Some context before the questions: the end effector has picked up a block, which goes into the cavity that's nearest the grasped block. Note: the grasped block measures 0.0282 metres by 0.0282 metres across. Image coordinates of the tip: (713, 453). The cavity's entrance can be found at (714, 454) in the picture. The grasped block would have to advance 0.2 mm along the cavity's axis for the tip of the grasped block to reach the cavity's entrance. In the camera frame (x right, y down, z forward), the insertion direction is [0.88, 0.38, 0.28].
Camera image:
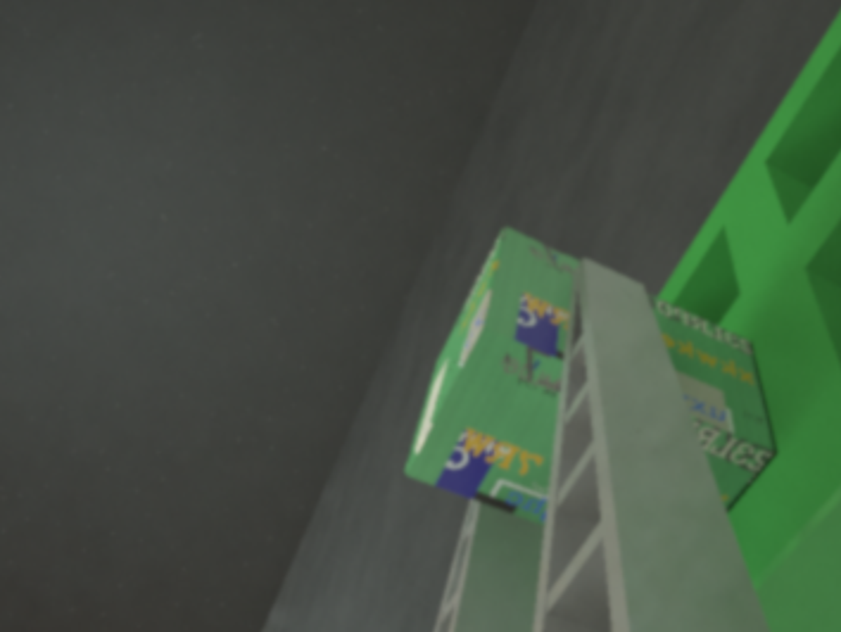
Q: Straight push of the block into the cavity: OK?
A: Yes. It's lined up and straight, so guide it straight in.

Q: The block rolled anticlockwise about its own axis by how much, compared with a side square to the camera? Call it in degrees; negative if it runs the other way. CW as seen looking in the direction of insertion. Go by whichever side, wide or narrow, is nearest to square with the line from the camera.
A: -35
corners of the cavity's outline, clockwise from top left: (751, 339), (778, 453), (674, 576), (665, 455)
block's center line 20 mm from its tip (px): (603, 407)
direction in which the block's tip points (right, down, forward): [0.88, 0.38, 0.28]
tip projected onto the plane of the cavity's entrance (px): (714, 454)
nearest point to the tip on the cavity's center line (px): (712, 454)
